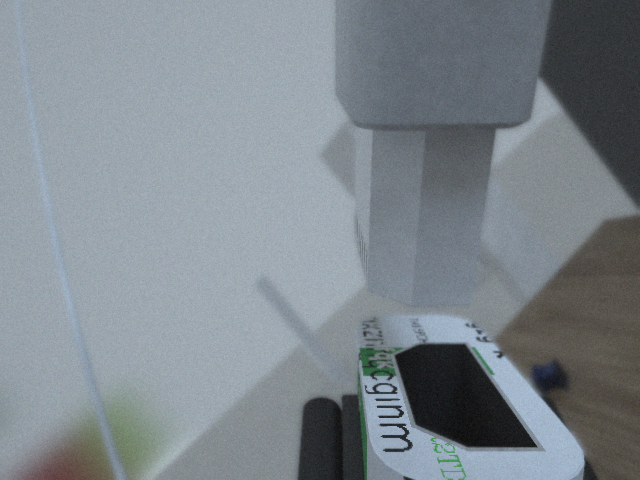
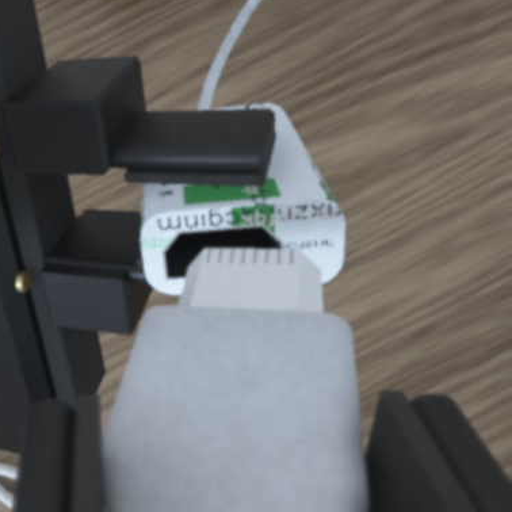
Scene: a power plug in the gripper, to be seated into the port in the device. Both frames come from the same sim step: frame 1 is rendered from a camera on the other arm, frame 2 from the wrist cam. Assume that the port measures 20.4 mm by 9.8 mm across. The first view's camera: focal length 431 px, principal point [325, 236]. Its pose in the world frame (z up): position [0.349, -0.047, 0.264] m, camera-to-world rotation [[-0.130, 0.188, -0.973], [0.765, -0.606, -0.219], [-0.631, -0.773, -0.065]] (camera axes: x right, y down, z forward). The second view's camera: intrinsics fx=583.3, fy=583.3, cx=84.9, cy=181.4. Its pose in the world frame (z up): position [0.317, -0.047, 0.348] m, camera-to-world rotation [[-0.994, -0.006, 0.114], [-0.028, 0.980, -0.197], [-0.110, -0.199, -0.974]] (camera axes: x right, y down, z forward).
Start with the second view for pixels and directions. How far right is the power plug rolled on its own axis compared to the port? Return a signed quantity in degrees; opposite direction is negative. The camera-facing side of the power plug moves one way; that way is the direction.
-3
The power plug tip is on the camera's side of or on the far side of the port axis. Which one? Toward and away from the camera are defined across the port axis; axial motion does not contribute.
Camera's side
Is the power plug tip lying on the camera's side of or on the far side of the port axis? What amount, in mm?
4.4 mm to the camera's side
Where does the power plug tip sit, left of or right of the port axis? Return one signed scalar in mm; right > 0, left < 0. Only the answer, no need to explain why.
+4.2
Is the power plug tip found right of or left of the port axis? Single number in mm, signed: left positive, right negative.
-4.2
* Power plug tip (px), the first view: [400, 259]
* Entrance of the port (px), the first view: [448, 384]
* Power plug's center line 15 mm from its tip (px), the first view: [409, 121]
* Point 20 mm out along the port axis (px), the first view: [455, 201]
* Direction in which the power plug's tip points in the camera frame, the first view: [0.01, 0.92, 0.39]
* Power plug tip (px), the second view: [252, 272]
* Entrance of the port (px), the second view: [221, 252]
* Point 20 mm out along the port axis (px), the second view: [235, 327]
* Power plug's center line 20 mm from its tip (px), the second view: [241, 367]
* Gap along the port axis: 13.1 mm
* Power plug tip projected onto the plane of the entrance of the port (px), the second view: [241, 227]
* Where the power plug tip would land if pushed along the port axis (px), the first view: [398, 368]
